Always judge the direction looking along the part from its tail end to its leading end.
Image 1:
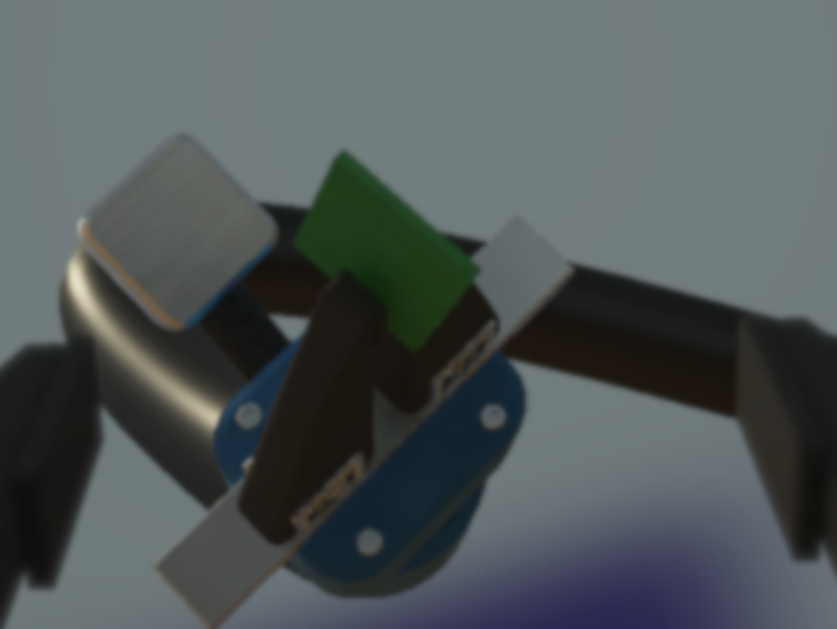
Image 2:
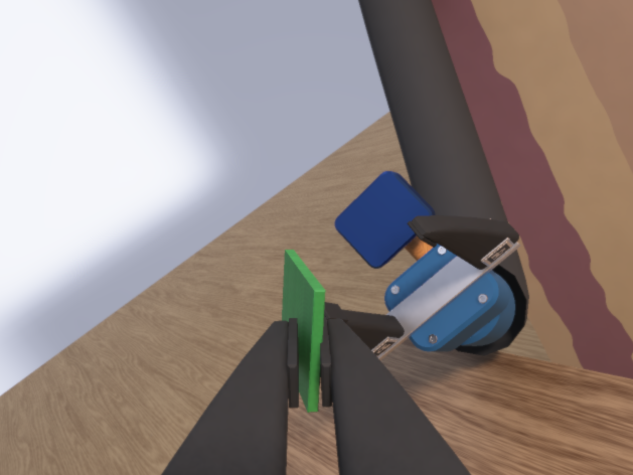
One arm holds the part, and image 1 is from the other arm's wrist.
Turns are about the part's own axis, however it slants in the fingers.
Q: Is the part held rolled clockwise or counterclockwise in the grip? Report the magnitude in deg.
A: clockwise, 5 degrees
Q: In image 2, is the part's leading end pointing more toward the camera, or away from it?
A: away
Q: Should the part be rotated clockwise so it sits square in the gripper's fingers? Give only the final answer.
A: no
